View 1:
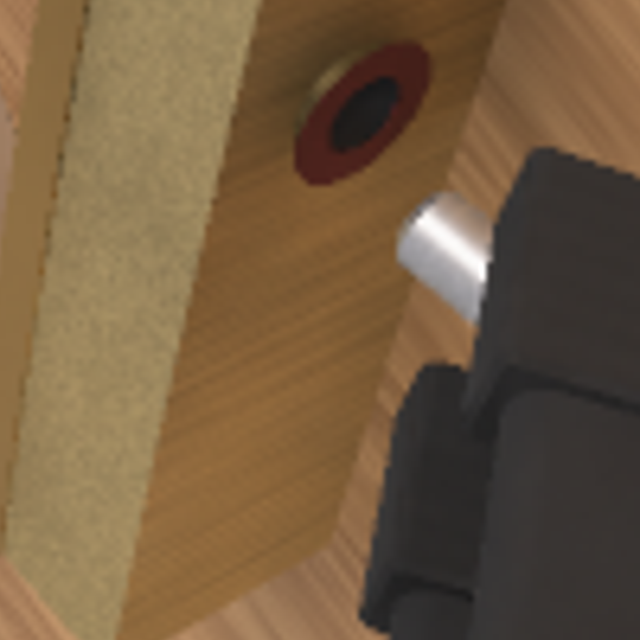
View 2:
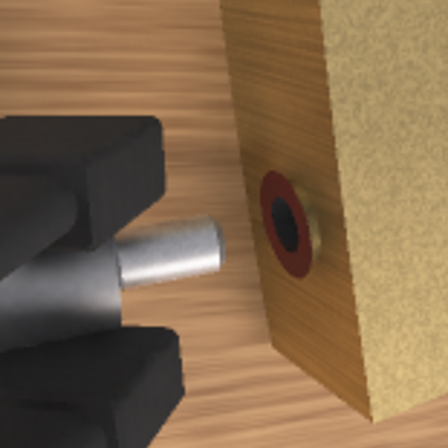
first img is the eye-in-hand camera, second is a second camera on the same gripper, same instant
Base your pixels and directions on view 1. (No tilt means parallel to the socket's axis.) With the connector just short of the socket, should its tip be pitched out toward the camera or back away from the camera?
Back away from the camera
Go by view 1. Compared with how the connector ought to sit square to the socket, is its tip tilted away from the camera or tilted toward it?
Toward it
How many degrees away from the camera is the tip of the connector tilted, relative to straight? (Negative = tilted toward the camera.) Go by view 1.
-8°
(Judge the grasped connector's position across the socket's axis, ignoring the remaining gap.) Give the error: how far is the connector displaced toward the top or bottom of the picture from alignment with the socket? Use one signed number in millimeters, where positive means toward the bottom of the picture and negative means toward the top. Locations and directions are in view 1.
+2.4 mm
